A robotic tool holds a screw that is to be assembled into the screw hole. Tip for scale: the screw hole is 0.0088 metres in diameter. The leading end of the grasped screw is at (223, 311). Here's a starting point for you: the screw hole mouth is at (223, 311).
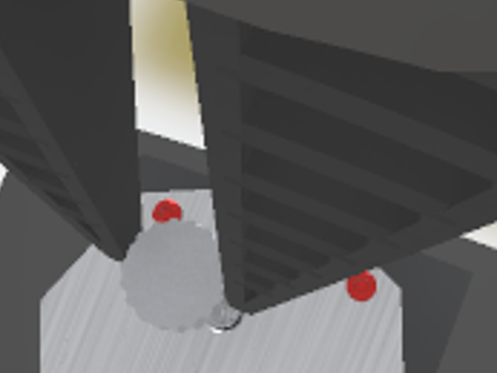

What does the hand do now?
It's lined up and straight, so guide it straight in.
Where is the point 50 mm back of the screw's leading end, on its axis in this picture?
(175, 274)
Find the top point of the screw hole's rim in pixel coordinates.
(223, 292)
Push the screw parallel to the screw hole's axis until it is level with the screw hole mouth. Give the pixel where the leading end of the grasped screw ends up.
(223, 311)
